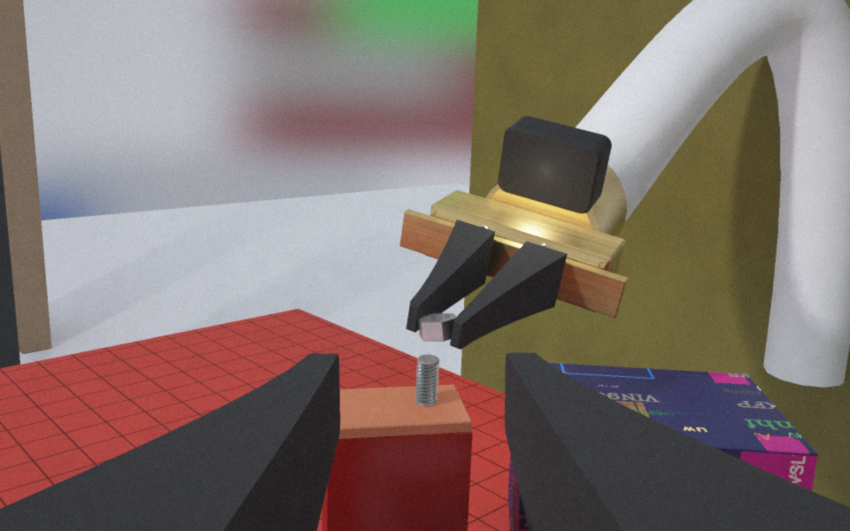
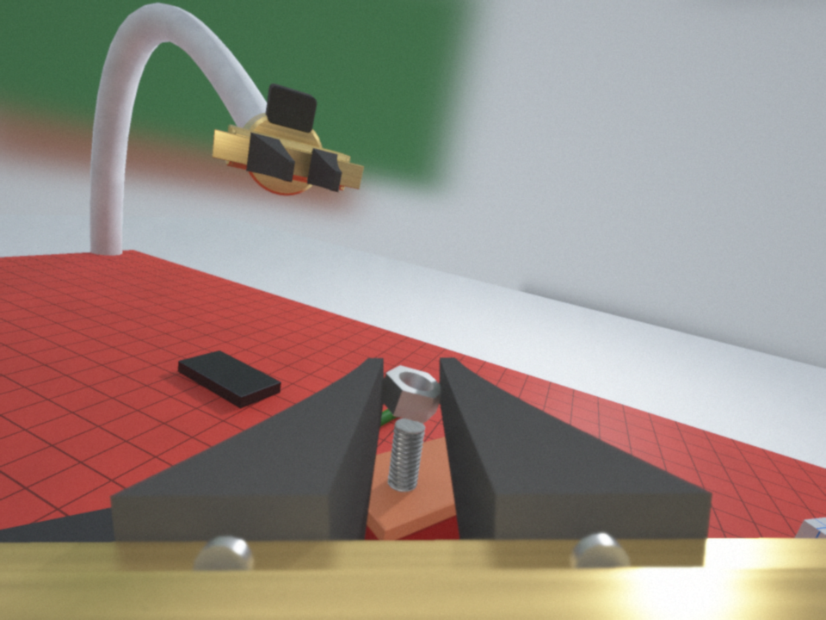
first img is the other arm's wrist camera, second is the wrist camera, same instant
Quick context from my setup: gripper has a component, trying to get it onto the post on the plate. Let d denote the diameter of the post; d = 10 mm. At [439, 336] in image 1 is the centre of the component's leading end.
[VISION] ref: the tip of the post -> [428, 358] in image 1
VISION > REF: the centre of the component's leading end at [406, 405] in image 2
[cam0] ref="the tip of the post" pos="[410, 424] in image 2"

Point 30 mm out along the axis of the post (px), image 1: [432, 294]
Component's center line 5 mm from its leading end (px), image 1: [438, 325]
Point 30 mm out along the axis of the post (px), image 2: [422, 333]
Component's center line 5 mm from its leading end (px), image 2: [412, 391]
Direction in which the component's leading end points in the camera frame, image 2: [-0.32, 0.91, 0.26]
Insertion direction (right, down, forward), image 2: [-0.13, 0.97, 0.19]
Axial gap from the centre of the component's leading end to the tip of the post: 9 mm
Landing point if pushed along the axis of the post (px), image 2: [403, 432]
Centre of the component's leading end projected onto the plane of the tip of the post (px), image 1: [438, 355]
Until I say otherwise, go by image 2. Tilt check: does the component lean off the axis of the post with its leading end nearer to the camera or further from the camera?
Further
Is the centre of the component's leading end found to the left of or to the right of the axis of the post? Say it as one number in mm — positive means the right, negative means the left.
-2
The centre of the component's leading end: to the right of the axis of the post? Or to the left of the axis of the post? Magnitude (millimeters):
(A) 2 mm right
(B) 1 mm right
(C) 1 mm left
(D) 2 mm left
D
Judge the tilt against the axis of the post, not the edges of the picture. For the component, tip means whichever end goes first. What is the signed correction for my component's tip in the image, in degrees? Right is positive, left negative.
12°
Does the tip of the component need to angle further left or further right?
Further right
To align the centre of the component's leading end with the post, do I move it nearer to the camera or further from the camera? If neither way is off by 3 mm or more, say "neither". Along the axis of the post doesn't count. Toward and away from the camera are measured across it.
Further
